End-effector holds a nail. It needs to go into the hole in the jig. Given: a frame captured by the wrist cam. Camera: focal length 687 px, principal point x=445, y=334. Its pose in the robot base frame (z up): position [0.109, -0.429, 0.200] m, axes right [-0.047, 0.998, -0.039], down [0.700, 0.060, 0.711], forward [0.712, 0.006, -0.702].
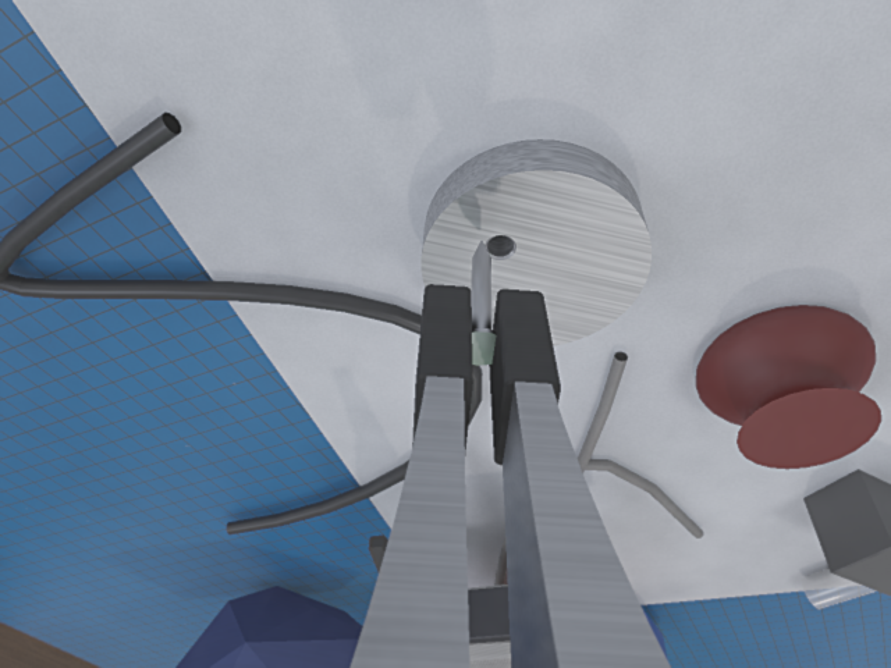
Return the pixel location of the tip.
x=481, y=241
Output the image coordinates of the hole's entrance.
x=500, y=247
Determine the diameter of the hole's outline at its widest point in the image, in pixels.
27 px
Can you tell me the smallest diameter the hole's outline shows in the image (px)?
21 px
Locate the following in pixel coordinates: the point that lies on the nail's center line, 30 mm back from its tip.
x=481, y=327
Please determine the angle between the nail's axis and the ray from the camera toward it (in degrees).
38°
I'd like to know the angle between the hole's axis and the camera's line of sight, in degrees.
38°
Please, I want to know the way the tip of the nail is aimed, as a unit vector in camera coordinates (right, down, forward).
[0.04, -0.71, 0.70]
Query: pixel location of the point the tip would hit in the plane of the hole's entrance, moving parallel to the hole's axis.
x=481, y=235
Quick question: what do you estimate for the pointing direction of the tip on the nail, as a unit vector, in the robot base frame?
[0.00, 0.00, -1.00]
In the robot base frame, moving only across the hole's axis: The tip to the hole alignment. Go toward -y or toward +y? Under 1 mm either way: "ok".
+y
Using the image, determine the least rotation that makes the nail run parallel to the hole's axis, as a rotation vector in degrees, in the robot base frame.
[0, 0, 0]
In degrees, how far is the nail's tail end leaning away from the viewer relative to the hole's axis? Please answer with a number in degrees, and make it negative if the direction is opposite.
0
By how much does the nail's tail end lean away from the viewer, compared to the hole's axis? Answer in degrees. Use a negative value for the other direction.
0
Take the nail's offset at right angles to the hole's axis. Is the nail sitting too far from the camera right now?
No
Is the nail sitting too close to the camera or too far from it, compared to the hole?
Too close
